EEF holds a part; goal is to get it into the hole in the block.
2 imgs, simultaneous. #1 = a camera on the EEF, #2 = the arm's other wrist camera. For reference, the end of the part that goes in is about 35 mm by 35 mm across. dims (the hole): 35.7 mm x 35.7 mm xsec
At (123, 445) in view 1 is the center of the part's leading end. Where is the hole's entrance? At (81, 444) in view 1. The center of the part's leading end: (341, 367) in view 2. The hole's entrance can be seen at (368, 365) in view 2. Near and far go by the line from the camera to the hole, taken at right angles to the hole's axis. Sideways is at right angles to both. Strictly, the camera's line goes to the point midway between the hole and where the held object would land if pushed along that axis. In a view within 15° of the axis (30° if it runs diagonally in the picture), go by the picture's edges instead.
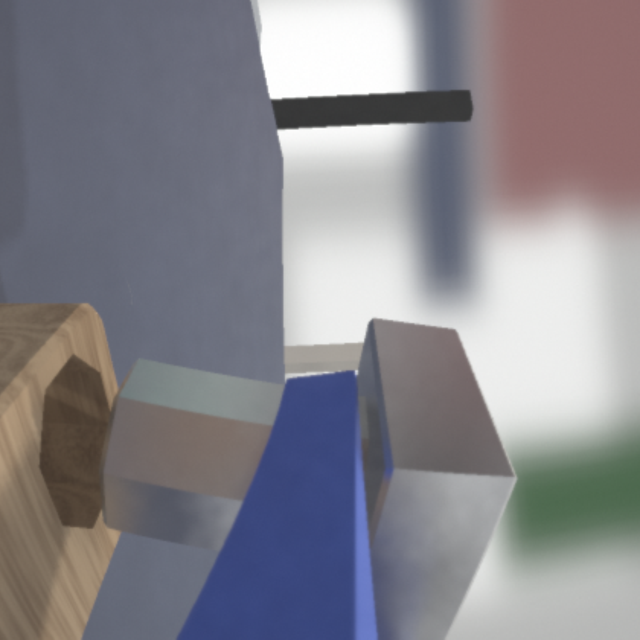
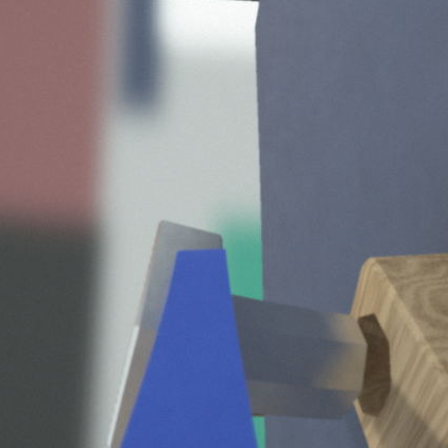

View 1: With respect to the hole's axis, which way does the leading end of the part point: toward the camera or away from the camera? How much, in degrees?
Toward, 9°
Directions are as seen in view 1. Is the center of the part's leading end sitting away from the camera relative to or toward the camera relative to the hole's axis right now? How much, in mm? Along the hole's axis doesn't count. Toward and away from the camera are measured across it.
0 mm
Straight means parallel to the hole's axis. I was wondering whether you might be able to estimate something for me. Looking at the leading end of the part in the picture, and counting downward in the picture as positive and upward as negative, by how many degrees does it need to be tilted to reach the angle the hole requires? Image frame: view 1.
+10°
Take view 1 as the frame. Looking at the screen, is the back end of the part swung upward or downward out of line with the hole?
downward
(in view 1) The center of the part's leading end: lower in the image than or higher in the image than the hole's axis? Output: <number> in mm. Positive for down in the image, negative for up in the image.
0
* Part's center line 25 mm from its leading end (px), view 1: (242, 468)
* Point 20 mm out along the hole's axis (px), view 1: (169, 447)
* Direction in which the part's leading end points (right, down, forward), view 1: [-0.98, -0.17, -0.12]
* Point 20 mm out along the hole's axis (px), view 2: (311, 370)
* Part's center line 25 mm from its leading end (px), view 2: (270, 359)
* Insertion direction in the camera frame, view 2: [1.00, 0.05, 0.07]
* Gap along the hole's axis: 10 mm
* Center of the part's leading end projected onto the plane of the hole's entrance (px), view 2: (368, 365)
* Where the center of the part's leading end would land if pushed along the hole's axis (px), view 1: (81, 443)
